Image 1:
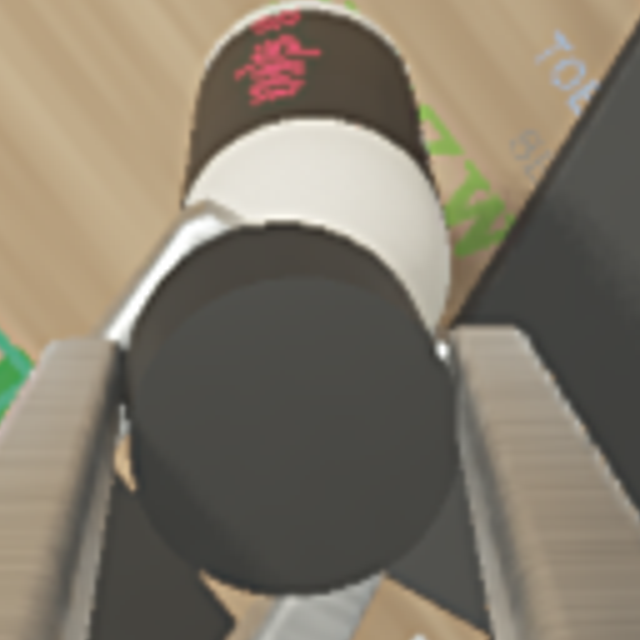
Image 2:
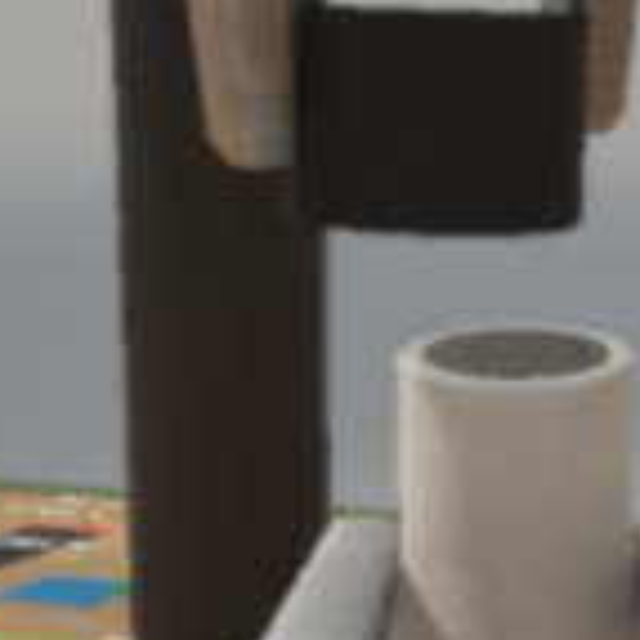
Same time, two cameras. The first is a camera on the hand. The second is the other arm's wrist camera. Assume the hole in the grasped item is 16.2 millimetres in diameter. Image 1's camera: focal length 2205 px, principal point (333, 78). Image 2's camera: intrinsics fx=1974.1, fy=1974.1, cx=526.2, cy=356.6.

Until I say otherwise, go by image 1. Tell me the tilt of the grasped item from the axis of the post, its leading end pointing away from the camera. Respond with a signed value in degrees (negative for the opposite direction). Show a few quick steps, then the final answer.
If it were straight, the grasped item would be seen about 22° from end-on
It's seen about 18° from end-on
Its back end leans 22 - 18 = 4° towards the camera, so its leading end points away from the camera
=> 4
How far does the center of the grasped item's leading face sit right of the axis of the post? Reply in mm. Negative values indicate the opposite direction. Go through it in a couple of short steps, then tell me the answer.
Leading end at (277, 366), post at (319, 400)
Gap along the axis ≈ 8.1 mm
Pushed straight on, it lands at (277, 322)
Its miss has a component of 40.2 px left
Scale that way ≈ 14.76 px/mm
Offset = 40.2 / 14.76 = 2.7 mm
=> -2.7
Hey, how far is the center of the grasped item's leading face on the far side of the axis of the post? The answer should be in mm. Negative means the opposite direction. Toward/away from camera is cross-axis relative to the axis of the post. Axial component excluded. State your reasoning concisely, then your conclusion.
Image 1: leading end at (277, 366), post at (319, 400)
Image 2: leading end at (434, 220), post at (516, 352)
Let g be the gap along the axis, d the offset away from image 1's camera, and s the offset to the right in image 1
s ≈ -2.7 mm
In image 1 it looks -2.3 mm out along the axis: 0.39 g + 0.92 d + 0.02 s = -2.3
In image 2 it looks 8.7 mm out along the axis: 0.96 g - 0.23 d + 0.14 s = 8.7
Solving: g = 8.1 mm, d = -5.9 mm
=> -5.9
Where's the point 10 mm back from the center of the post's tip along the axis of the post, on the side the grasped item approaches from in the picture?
(322, 461)
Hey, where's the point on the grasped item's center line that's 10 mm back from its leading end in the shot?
(290, 418)
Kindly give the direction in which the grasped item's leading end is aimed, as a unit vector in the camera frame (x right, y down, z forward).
[-0.10, -0.18, 0.98]
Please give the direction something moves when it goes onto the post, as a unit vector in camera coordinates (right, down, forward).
[-0.02, -0.25, 0.97]
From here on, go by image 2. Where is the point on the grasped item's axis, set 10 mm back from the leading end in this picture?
(438, 67)
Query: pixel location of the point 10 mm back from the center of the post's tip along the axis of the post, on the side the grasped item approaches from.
(516, 201)
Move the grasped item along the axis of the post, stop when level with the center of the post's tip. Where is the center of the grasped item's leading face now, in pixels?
(436, 339)
